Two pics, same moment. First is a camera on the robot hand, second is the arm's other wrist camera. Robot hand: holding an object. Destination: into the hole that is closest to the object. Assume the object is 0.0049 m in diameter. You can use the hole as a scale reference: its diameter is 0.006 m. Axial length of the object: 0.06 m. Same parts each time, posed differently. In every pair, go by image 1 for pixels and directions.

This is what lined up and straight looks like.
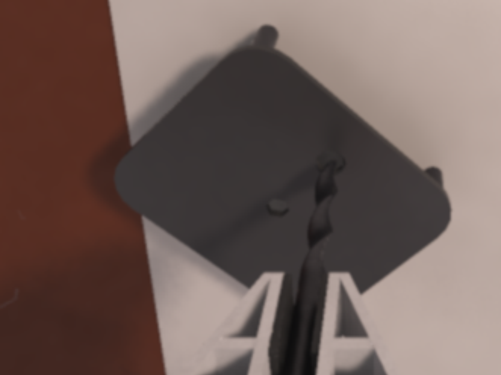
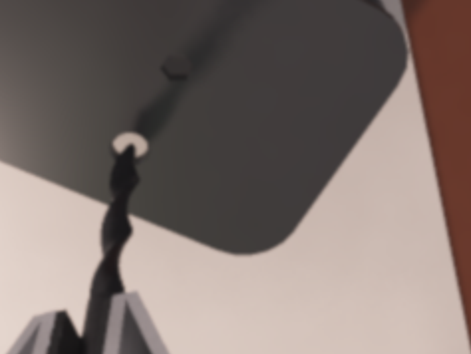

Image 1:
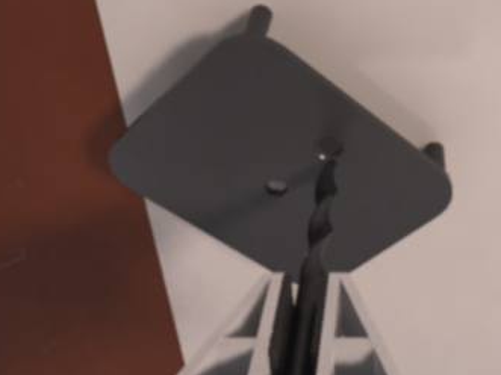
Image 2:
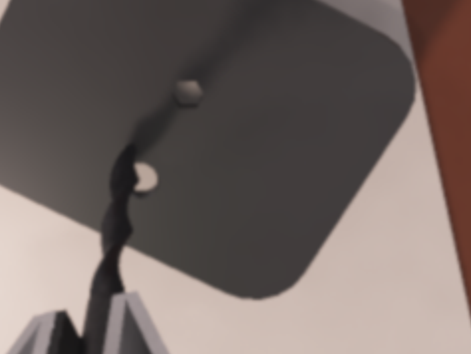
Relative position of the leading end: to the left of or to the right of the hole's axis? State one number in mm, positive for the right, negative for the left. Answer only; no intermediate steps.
0.7
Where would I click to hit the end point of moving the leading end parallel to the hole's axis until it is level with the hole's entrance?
[329, 166]

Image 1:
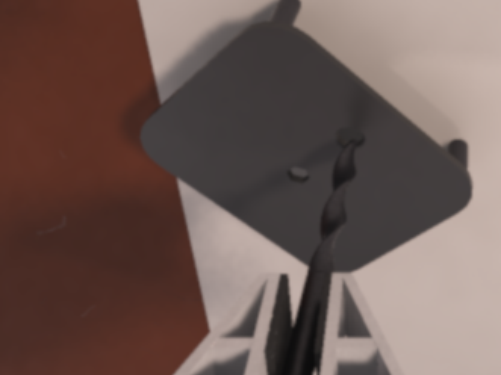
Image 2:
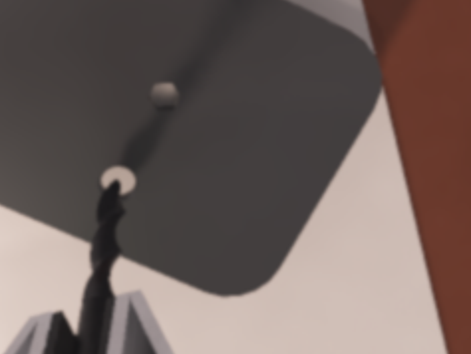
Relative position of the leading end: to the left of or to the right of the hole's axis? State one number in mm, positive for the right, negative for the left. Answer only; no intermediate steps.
0.5
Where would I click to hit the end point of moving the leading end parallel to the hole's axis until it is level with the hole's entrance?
[352, 138]

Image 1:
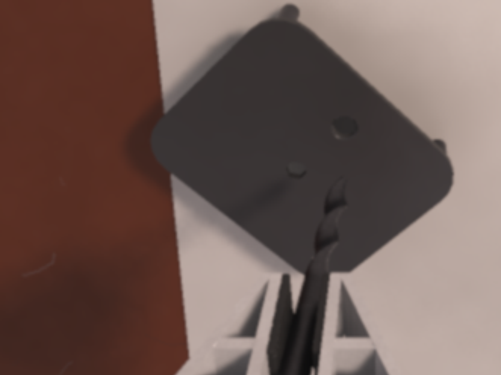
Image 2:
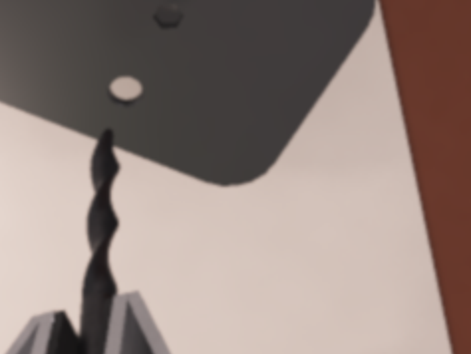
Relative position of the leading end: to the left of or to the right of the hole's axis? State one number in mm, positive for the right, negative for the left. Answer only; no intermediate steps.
1.5
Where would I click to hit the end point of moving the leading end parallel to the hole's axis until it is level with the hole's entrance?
[348, 140]
